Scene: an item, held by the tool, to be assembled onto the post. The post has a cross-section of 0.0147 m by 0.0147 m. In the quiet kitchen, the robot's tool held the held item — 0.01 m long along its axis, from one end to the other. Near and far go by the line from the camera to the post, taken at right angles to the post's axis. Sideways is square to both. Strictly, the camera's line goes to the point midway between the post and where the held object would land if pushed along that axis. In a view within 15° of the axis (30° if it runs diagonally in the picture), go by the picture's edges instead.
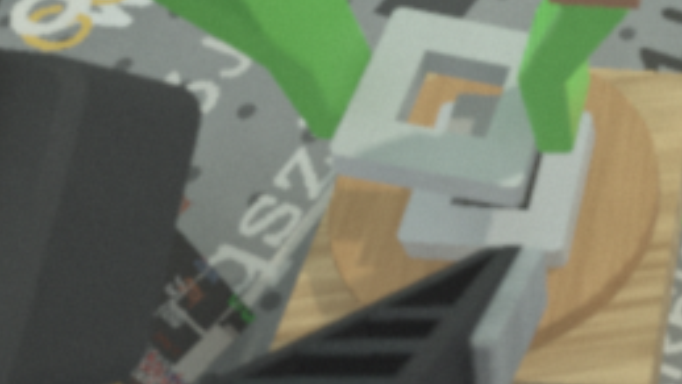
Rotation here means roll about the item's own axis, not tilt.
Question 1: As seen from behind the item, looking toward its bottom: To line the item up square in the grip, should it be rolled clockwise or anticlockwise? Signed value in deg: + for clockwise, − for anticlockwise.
-3
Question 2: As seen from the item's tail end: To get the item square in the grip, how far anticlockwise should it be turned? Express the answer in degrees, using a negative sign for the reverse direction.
+3
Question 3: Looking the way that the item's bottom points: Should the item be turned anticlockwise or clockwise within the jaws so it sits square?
anticlockwise
